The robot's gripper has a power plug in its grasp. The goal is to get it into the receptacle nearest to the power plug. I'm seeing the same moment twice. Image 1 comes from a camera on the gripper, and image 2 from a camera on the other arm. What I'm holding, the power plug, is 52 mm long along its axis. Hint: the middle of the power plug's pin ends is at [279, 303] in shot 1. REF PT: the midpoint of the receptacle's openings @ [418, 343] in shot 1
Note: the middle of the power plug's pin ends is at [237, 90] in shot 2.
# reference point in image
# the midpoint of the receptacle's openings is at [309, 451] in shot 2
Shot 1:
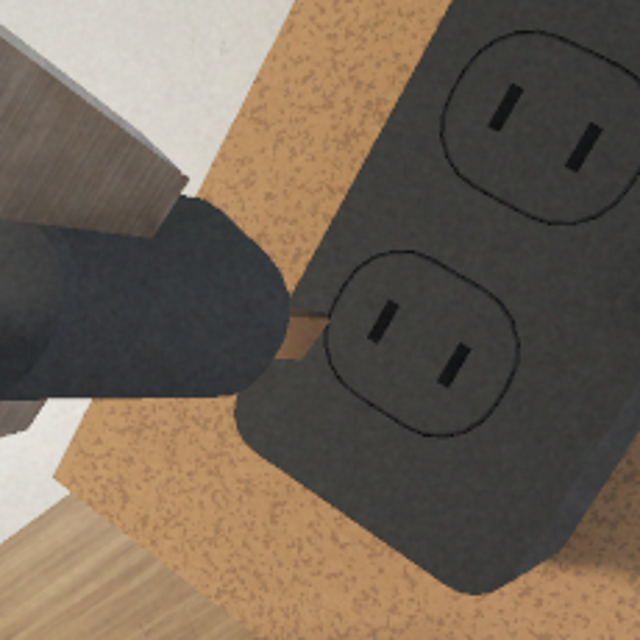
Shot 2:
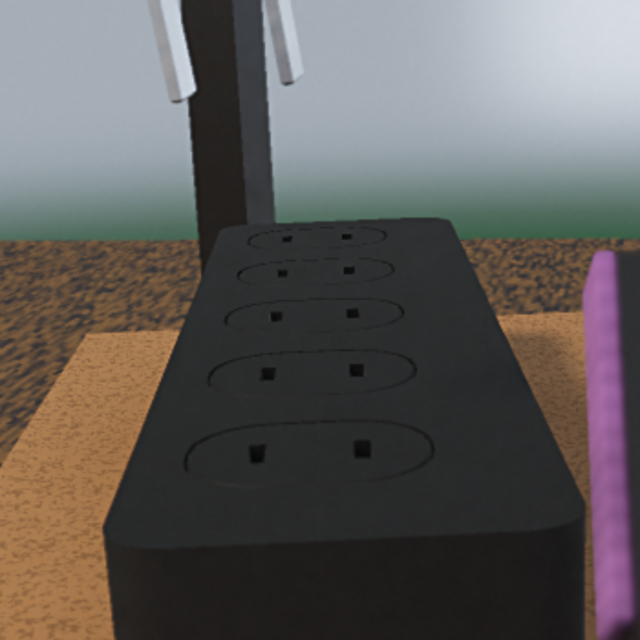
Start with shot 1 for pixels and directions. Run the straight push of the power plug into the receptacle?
No. Tilt the power plug's back end 8 deg toward the camera, pivoting on its tip. Roll it 9 deg counterclockwise, as seen from its back end. Move the power plug 4.9 mm down in the image and 3.9 mm toward the camera. Then slide it straight in.
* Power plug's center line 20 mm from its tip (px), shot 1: [183, 294]
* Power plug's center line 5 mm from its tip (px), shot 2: [228, 44]
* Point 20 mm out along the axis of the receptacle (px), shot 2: [300, 287]
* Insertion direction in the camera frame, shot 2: [0.03, 0.95, 0.32]
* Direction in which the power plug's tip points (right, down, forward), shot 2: [0.17, 0.91, 0.37]
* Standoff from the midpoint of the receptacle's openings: 42.1 mm
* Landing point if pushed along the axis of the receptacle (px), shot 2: [261, 447]
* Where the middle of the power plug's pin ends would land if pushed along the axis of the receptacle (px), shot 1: [394, 309]
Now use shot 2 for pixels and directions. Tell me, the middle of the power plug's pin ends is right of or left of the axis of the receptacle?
Left
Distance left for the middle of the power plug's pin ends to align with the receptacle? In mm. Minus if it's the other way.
-5.7
